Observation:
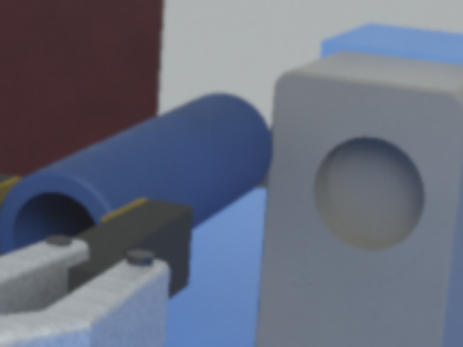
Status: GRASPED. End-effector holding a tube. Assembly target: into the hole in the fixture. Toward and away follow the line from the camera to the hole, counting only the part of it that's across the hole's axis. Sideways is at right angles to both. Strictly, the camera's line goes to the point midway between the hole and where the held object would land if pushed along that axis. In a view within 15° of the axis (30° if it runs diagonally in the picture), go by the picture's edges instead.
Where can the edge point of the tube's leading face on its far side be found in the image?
[178, 170]
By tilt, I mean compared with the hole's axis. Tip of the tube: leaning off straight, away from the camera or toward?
Away
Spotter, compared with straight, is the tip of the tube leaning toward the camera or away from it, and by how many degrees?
Away from the camera, 3°
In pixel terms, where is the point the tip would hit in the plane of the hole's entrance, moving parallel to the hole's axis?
[223, 145]
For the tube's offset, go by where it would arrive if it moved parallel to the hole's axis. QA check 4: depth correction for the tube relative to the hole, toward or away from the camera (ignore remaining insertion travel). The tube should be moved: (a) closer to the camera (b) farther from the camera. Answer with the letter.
a
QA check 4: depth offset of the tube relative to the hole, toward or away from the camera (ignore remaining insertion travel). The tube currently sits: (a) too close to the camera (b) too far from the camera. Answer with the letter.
b
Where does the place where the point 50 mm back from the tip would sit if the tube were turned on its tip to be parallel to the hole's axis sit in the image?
[132, 187]
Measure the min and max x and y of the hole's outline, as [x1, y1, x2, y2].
[313, 136, 424, 250]
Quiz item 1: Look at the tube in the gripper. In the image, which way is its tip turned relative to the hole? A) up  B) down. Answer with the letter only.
A
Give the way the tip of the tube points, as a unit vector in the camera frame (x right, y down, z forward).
[0.36, -0.28, 0.89]
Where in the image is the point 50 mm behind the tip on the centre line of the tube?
[146, 188]
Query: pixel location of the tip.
[221, 146]
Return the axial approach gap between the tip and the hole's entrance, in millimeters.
1.0 mm
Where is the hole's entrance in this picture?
[368, 194]
